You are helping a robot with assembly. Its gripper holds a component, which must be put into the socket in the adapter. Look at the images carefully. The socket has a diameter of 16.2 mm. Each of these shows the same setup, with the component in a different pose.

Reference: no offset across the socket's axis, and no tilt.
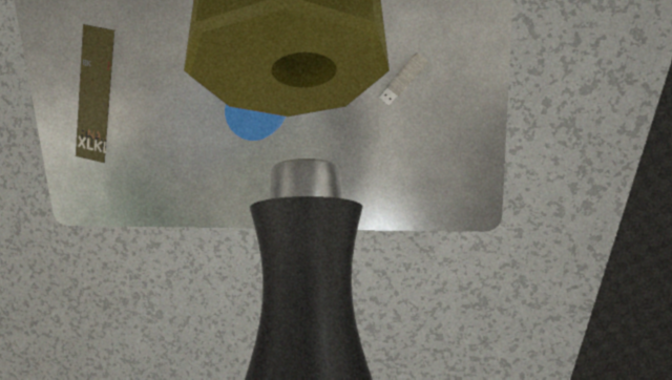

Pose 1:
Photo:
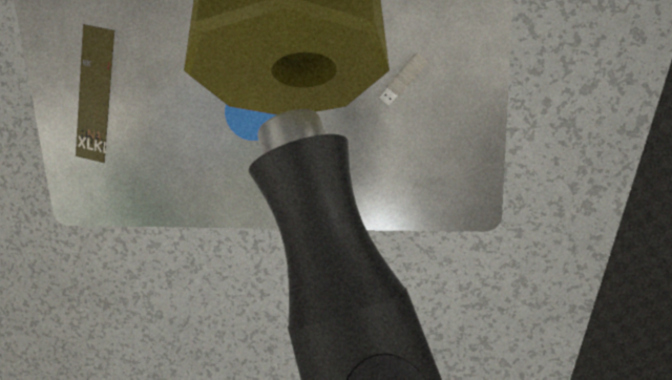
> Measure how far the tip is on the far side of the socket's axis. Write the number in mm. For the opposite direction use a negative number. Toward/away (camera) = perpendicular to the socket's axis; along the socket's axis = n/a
1.7

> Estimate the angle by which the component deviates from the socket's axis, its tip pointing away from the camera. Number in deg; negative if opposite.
0

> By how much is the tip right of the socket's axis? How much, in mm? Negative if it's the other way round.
-3.9

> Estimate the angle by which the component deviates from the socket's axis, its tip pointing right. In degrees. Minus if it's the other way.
-17

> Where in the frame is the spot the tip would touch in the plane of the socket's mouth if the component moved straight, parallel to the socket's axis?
(288, 75)

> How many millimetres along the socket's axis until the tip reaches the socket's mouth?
13.7 mm

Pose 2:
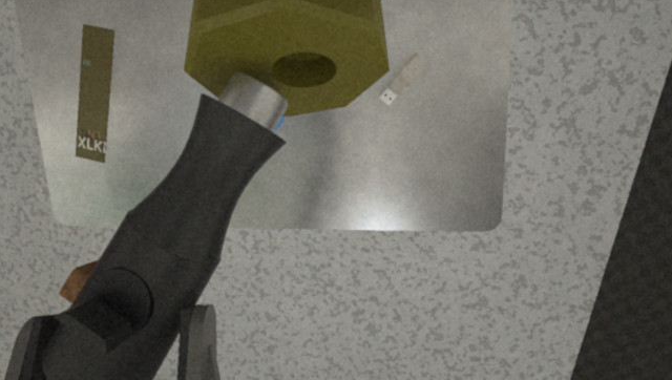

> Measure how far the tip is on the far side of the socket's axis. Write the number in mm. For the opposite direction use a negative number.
1.7

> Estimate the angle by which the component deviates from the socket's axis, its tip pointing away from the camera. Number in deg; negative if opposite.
-17

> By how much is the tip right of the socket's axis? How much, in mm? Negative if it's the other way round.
-10.3

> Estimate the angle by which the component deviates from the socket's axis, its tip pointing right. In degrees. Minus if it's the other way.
29

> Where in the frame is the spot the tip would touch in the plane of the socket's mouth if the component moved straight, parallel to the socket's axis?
(262, 74)

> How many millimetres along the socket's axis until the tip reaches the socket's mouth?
4.1 mm

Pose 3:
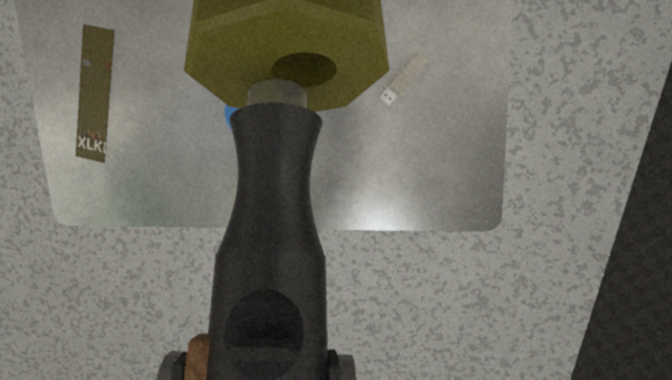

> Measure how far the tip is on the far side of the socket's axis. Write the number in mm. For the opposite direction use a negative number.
7.3

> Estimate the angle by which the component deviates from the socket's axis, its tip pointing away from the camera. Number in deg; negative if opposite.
0

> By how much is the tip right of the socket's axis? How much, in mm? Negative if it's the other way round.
-6.8

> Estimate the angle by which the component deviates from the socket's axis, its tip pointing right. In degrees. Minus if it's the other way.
1

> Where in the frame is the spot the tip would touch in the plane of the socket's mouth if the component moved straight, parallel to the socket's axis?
(277, 86)

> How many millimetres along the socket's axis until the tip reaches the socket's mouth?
2.2 mm

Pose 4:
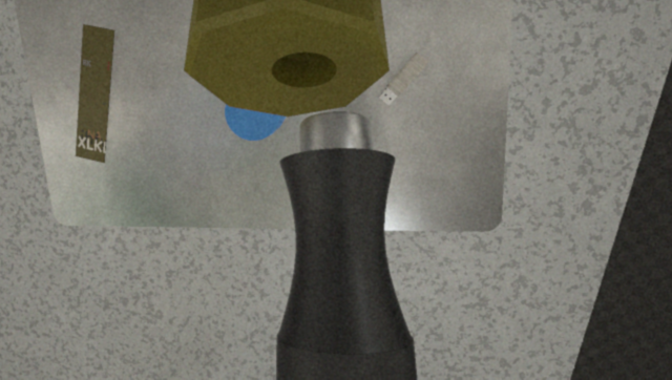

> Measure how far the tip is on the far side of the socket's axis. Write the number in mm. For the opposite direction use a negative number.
-5.0

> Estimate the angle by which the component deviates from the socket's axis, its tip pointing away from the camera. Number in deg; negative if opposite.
-5

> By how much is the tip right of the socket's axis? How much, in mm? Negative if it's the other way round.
6.7

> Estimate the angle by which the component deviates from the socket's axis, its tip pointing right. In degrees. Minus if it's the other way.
0

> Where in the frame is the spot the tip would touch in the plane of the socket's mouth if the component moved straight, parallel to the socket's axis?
(331, 58)

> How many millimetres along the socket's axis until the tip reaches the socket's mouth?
16.6 mm
